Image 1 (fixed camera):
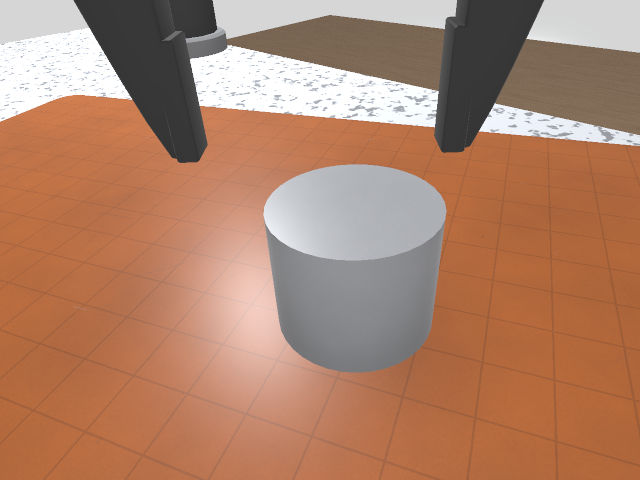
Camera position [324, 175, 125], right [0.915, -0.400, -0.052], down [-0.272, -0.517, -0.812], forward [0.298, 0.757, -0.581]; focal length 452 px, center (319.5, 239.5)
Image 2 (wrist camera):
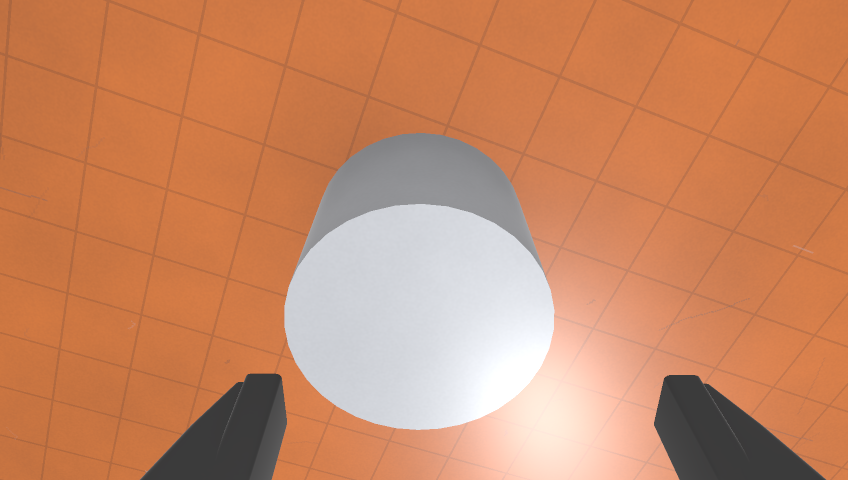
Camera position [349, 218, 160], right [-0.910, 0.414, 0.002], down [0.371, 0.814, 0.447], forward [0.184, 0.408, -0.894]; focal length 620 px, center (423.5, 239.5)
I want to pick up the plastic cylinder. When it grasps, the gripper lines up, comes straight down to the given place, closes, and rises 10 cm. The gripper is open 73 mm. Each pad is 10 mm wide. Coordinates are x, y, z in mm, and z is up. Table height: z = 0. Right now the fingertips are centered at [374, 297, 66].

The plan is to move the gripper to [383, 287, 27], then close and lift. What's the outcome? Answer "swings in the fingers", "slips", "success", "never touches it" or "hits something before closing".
success
